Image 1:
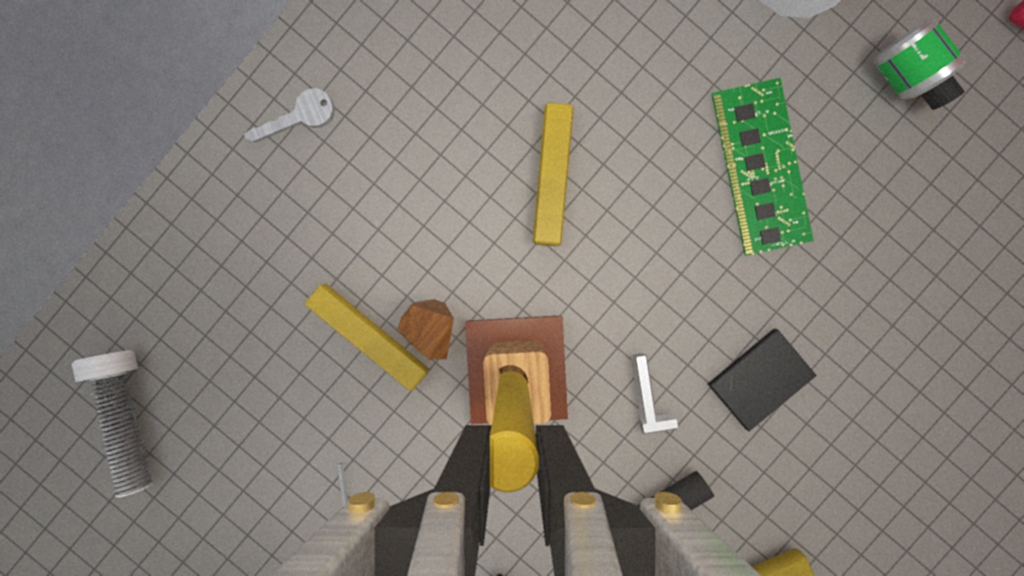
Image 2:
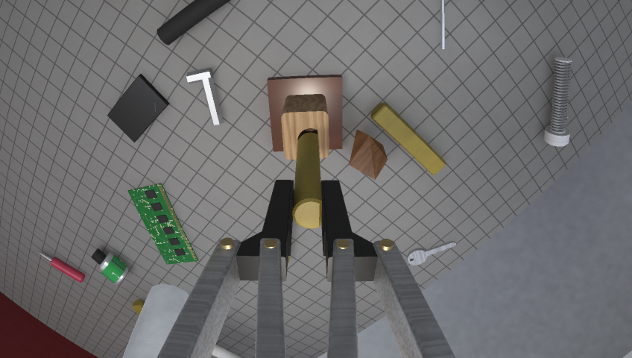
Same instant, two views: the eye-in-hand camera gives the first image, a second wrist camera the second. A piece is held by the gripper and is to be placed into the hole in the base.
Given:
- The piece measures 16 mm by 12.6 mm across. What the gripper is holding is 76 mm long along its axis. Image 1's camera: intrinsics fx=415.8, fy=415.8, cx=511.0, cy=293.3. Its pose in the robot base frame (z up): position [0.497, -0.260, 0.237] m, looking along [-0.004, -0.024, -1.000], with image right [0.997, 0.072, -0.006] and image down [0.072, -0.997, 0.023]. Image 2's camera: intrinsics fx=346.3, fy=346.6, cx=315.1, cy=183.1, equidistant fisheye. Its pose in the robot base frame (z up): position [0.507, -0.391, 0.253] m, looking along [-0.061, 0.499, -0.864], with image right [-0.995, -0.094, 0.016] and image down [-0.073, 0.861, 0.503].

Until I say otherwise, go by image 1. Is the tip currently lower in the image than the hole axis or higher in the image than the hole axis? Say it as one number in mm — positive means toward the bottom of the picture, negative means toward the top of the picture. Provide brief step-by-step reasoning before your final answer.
Tip at [510, 388], hole at [510, 382]
Gap along the axis ≈ 7.7 mm
Pushed straight in, it lands at [510, 384]
Its miss has a component of 1.9 px toward the bottom of the picture
Scale that way ≈ 2.18 px/mm
Offset = 1.9 / 2.18 = 0.9 mm
Answer: 0.9

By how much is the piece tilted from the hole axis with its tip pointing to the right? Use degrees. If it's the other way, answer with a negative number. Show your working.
Tip at [510, 388]
50 mm back along its center line: [509, 428]
If it were straight, that would be at [509, 428]
The difference has a component of 0.0 px to the left
At about 3.16 px/mm, that's 0.0 / 3.16 = 0.0 mm
Its tail end leans asin(0.0 / 50) = 0° that way
Answer: 0

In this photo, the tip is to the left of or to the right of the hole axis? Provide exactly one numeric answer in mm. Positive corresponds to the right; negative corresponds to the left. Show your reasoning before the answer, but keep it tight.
Tip at [510, 388], hole at [510, 382]
Gap along the axis ≈ 7.7 mm
Pushed straight in, it lands at [510, 384]
Its miss has a component of 0.2 px to the right
Scale that way ≈ 2.2 px/mm
Offset = 0.2 / 2.2 = 0.1 mm
Answer: 0.1

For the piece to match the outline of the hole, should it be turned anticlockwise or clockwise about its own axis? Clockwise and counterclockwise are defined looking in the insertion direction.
Anticlockwise
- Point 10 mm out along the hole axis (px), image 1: [510, 388]
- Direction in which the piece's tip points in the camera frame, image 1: [0.01, -0.02, 1.00]
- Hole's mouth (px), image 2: [310, 140]
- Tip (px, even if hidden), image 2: [310, 143]
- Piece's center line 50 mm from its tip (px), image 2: [310, 184]
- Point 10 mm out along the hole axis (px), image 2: [310, 146]
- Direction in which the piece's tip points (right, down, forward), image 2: [-0.02, -0.50, 0.86]
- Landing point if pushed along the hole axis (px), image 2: [310, 139]
